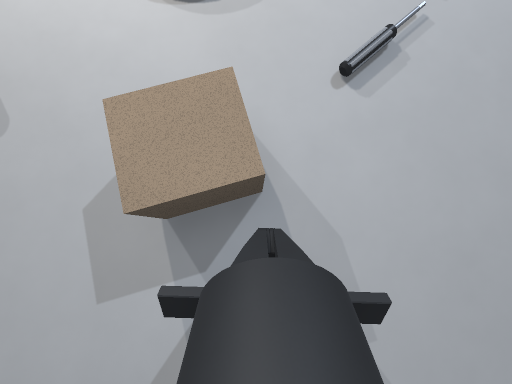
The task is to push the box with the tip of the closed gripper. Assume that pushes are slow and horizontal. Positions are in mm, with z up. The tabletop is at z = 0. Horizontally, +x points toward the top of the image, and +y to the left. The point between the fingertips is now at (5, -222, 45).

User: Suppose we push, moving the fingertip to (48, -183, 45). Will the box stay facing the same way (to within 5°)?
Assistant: Yes.
